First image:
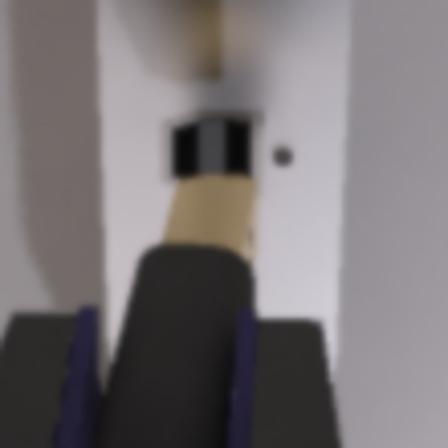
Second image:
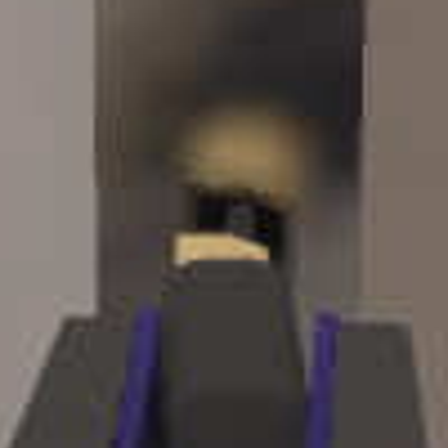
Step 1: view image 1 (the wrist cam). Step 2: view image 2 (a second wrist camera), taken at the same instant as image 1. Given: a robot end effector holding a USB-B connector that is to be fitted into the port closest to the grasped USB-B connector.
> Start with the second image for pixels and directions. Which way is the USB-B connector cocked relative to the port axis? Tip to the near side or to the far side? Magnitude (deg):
Far side, 1°
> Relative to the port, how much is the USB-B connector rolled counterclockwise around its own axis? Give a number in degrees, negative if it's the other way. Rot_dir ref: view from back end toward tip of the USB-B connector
1
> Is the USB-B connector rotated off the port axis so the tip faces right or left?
Left
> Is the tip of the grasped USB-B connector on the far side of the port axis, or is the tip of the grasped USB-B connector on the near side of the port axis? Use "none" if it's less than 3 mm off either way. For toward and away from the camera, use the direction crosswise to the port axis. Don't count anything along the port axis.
none
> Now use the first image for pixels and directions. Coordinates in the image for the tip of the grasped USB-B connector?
(218, 209)
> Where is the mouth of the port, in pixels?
(211, 153)
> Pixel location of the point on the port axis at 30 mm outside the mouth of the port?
(194, 376)
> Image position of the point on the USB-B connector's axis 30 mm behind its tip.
(163, 443)
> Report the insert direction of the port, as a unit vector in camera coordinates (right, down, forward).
[0.01, -0.67, 0.75]
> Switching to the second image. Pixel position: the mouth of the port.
(239, 242)
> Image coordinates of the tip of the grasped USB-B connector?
(221, 280)
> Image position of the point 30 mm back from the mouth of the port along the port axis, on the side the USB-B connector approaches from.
(215, 377)
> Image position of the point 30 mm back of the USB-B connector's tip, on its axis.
(235, 424)
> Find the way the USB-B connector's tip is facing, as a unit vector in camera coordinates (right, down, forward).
[-0.10, -0.36, 0.93]
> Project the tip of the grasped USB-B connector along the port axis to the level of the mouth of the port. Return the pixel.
(228, 245)
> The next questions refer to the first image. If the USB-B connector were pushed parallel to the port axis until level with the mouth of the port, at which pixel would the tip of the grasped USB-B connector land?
(222, 151)
